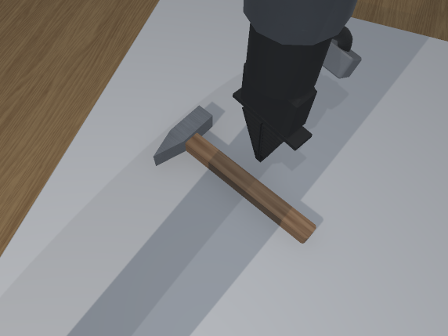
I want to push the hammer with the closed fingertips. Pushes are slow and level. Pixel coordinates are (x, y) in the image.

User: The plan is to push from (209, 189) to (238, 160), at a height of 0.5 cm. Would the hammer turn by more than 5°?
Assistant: Yes.
